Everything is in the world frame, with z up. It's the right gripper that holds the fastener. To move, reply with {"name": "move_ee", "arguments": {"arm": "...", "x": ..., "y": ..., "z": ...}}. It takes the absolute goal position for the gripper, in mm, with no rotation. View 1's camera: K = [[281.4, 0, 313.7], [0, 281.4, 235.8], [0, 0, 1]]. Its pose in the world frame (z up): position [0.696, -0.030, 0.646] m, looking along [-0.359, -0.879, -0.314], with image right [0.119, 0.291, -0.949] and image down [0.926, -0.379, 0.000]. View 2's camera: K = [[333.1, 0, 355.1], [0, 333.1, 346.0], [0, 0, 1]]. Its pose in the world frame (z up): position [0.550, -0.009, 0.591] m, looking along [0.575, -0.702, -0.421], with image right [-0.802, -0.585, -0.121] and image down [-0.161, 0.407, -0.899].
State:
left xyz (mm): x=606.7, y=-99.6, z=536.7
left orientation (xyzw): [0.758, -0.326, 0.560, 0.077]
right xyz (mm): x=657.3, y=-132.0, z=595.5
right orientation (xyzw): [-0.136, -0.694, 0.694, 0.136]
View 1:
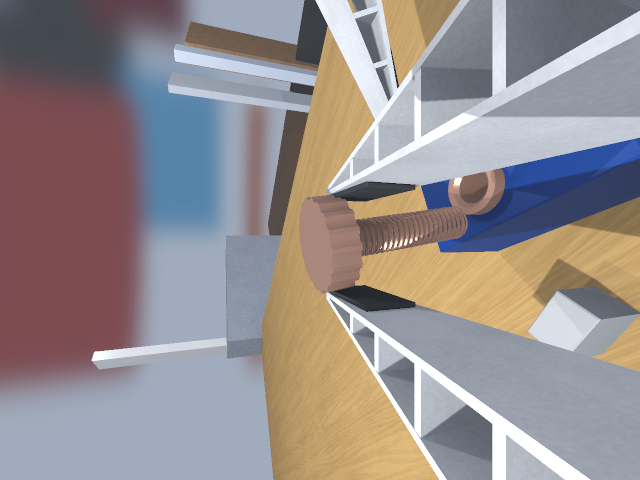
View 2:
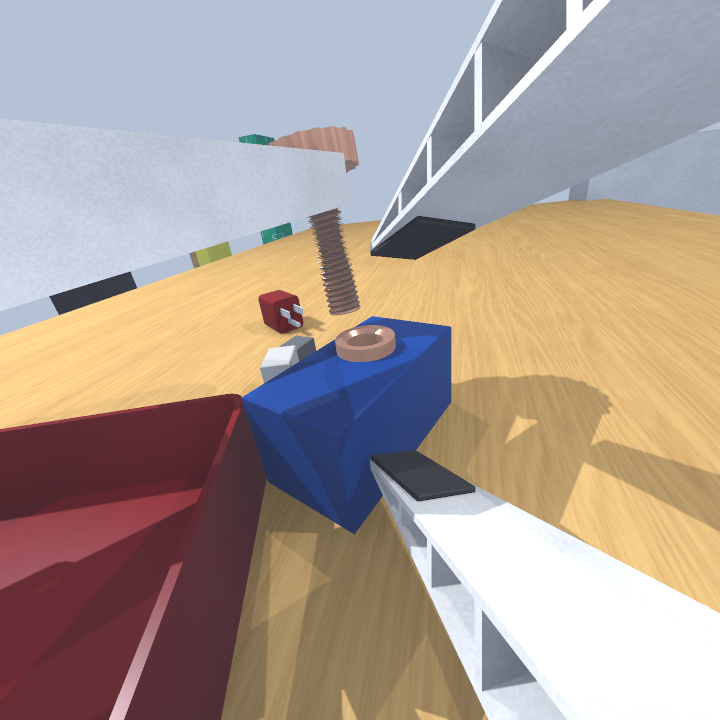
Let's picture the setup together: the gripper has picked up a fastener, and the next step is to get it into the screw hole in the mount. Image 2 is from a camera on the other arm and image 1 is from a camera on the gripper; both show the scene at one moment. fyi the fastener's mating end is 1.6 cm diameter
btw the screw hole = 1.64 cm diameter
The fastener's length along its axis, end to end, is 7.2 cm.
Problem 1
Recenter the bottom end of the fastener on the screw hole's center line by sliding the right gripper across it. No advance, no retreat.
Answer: {"name": "move_ee", "arguments": {"arm": "right", "x": 641.6, "y": -124.3, "z": 595.5}}

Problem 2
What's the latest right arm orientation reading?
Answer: [-0.136, -0.694, 0.694, 0.136]

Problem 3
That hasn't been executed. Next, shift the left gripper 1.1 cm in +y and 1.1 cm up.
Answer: {"name": "move_ee", "arguments": {"arm": "left", "x": 606.7, "y": -88.6, "z": 547.7}}
